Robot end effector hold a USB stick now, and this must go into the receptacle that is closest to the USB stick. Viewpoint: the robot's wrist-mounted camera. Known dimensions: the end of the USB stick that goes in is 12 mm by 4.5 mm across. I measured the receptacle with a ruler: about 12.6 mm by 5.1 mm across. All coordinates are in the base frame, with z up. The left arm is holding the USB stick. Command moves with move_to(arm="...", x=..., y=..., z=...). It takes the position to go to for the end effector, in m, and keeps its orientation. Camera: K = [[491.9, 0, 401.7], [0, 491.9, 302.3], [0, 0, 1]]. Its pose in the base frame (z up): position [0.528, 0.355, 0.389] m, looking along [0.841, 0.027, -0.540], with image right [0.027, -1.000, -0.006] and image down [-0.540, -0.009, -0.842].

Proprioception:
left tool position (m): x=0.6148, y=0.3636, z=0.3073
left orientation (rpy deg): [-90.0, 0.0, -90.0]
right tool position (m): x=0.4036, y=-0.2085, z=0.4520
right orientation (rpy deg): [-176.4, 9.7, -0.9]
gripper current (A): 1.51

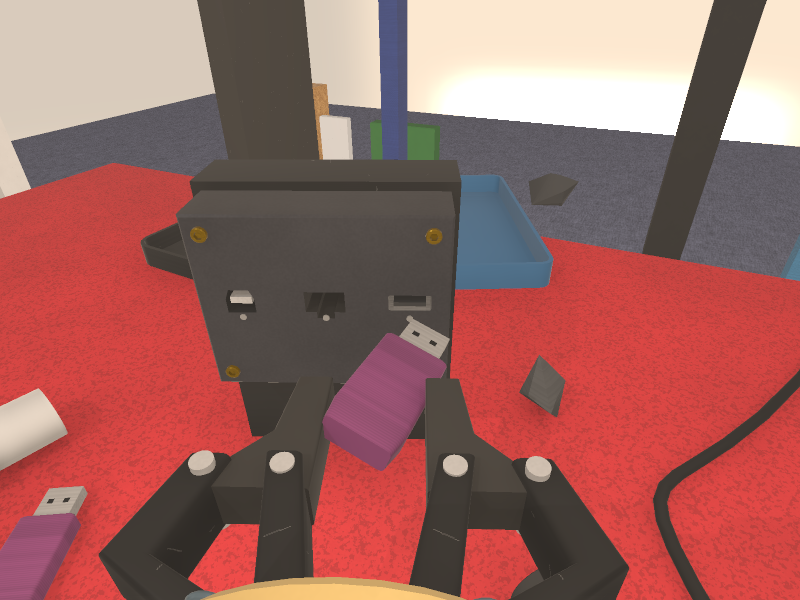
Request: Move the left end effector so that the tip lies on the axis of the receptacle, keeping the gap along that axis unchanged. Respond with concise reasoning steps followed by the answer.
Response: Now at x=0.6148, y=0.3636, z=0.3073
Move by x=0.0000, y=0.0055, z=0.0052
x: 0.6148 + 0.0000 = 0.6148
y: 0.3636 + 0.0055 = 0.3691
z: 0.3073 + 0.0052 = 0.3125
So: move_to(arm="left", x=0.6148, y=0.3691, z=0.3125)
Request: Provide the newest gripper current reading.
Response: 1.51 A
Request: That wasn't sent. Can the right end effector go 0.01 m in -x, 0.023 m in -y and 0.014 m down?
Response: move_to(arm="right", x=0.3936, y=-0.2315, z=0.4380)
